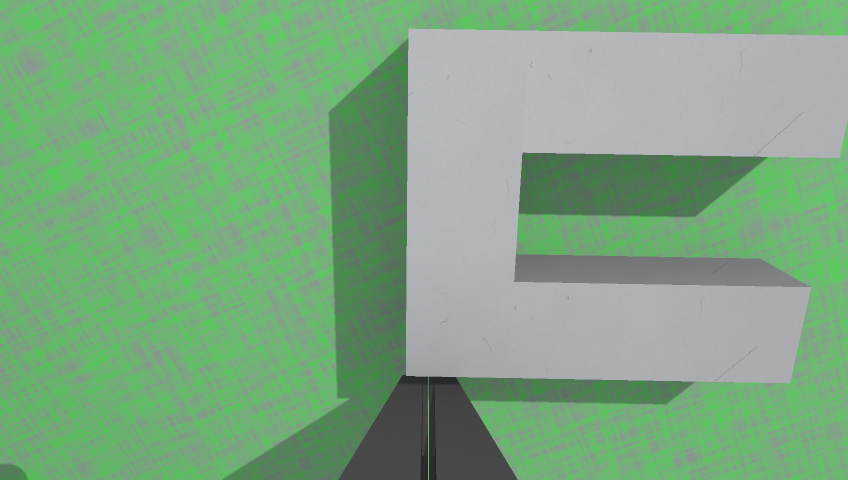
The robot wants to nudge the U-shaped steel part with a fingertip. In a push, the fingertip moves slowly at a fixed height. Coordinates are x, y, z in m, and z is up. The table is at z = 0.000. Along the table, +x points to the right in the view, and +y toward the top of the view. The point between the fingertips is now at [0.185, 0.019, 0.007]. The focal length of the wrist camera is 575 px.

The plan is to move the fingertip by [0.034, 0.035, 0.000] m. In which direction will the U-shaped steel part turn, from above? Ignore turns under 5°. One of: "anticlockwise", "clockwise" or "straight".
straight

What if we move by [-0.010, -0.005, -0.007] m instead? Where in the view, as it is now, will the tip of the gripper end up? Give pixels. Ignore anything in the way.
[391, 394]

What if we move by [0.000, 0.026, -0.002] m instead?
[428, 293]
